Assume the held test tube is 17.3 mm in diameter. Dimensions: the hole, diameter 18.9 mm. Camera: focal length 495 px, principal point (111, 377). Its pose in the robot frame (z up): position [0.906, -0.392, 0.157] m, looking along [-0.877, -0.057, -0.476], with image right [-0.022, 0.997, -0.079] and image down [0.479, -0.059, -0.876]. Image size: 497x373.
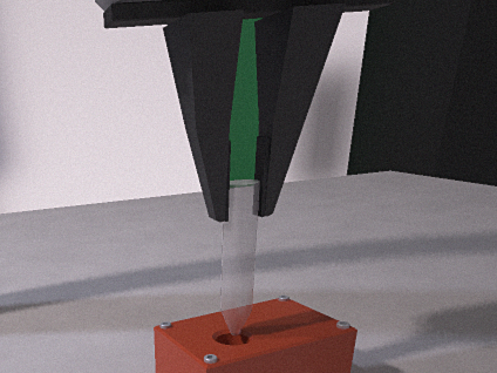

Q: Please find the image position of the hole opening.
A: (232, 336)

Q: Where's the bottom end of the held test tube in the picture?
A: (235, 334)

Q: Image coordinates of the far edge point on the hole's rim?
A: (233, 330)

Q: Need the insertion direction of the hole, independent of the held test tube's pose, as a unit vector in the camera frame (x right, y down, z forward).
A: [0.08, 0.88, 0.48]

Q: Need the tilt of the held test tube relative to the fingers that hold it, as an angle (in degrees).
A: 0°

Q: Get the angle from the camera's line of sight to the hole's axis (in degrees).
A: 66°

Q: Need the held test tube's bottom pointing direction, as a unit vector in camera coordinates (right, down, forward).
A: [0.08, 0.88, 0.48]

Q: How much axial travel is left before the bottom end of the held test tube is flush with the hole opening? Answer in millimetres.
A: 0.1 mm

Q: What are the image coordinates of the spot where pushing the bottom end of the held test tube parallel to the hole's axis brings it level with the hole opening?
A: (235, 334)

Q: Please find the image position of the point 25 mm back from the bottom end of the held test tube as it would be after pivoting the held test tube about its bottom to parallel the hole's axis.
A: (236, 292)

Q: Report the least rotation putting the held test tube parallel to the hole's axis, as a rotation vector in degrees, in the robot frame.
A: [0, 0, 0]

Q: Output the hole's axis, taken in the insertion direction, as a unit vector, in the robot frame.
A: [0.00, 0.00, -1.00]

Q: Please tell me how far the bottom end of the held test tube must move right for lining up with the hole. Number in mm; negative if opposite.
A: -1.2

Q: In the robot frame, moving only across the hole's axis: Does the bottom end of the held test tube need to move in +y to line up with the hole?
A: no

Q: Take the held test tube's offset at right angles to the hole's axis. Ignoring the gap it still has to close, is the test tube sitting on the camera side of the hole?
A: No

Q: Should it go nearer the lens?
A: Yes
